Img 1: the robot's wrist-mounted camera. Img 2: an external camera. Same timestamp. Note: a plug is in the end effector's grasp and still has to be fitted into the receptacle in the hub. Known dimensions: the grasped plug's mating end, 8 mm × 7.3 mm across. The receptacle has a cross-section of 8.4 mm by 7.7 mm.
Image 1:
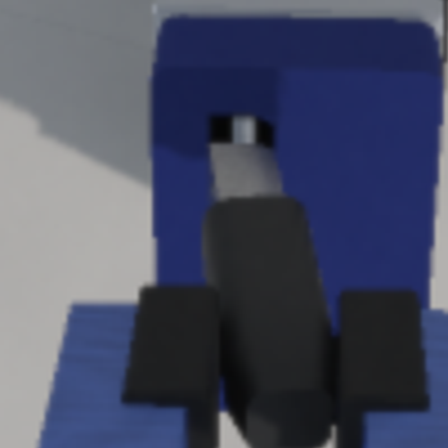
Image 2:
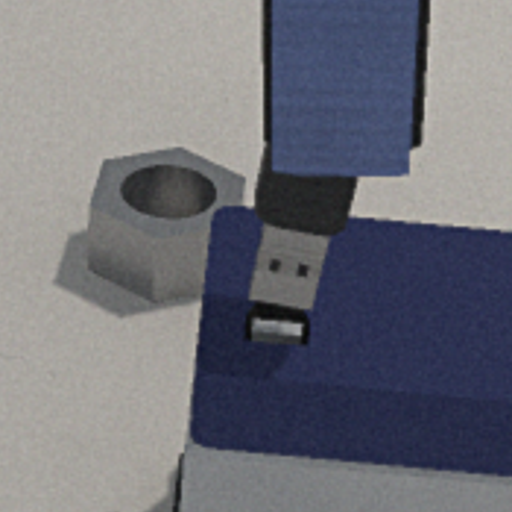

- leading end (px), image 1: (241, 170)
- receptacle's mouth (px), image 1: (242, 146)
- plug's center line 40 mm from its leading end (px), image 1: (287, 414)
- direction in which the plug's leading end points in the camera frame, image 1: [-0.13, -0.66, 0.74]
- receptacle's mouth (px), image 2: (277, 322)
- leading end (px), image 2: (280, 289)
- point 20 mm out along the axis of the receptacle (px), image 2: (290, 201)
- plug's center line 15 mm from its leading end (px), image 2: (304, 189)
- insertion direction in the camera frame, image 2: [-0.06, 0.70, 0.71]
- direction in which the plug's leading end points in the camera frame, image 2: [-0.18, 0.78, 0.60]
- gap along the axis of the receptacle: 5.6 mm
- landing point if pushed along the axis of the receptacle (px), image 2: (277, 322)
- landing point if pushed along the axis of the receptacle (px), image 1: (242, 146)
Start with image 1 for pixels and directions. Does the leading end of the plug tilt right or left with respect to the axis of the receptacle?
left
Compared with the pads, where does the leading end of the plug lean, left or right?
left
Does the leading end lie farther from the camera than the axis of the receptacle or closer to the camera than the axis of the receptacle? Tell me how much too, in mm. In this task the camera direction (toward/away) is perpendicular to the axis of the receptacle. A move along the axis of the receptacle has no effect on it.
0.0 mm
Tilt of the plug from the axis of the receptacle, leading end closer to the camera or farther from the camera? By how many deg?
closer, 6°
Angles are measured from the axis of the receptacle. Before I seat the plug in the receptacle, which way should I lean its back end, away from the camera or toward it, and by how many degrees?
Toward the camera, by 6 degrees.
